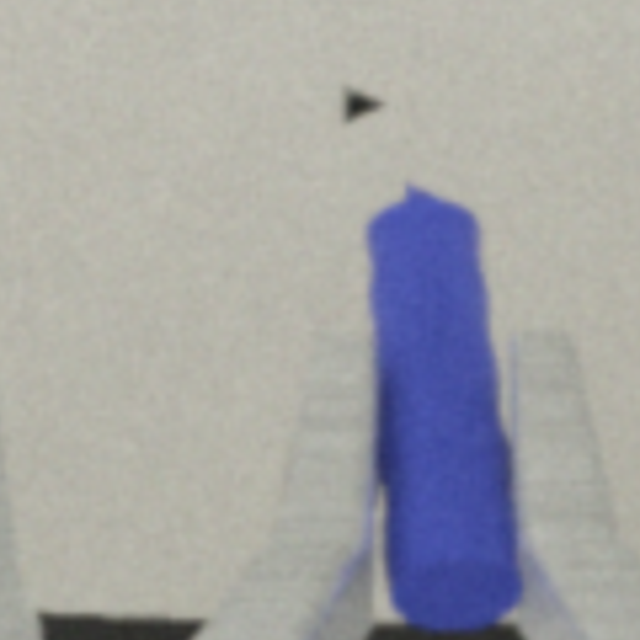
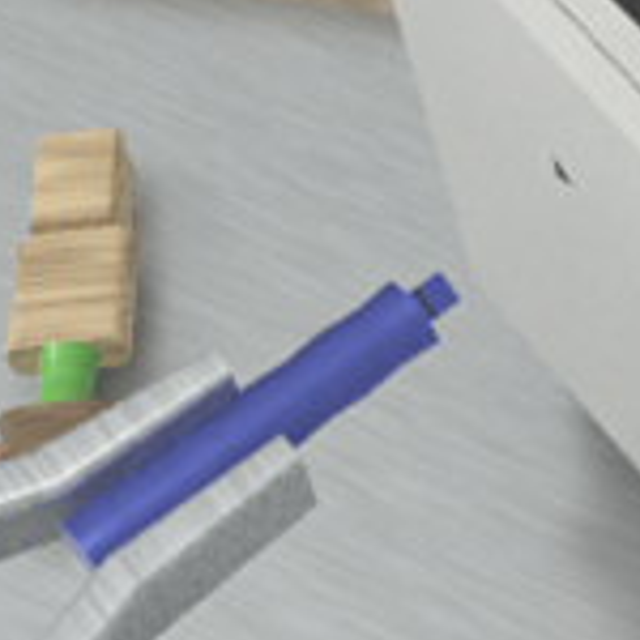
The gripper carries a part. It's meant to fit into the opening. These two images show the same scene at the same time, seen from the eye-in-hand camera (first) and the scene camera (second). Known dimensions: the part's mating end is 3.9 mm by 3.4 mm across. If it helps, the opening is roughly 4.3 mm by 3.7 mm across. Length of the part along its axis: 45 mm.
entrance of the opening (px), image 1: [358, 104]
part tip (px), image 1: [420, 201]
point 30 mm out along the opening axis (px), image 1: [345, 320]
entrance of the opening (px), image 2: [561, 172]
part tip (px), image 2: [448, 286]
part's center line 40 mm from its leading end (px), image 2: [125, 524]
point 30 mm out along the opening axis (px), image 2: [326, 332]
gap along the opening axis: 17.7 mm
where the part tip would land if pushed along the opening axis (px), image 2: [586, 191]
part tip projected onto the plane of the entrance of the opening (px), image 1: [421, 81]
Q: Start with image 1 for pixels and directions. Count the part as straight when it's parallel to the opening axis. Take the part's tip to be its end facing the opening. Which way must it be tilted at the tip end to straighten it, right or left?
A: right
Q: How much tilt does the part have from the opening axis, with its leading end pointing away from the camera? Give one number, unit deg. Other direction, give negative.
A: 1.9
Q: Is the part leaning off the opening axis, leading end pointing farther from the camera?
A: yes
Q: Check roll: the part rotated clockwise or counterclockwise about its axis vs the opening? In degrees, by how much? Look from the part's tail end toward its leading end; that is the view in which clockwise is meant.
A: Unclear from this view: somewhere between 10.0° clockwise and 23.0° counterclockwise. I'd look again from closer, or from another side.
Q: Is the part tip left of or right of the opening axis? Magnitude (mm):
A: right, 5.3 mm
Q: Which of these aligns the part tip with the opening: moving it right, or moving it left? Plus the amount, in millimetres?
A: left, 5.3 mm
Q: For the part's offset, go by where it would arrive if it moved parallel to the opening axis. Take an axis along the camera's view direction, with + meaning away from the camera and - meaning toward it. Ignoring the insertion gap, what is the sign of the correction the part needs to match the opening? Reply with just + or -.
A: +
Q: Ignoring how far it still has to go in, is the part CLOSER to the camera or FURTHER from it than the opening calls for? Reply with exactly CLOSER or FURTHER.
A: CLOSER
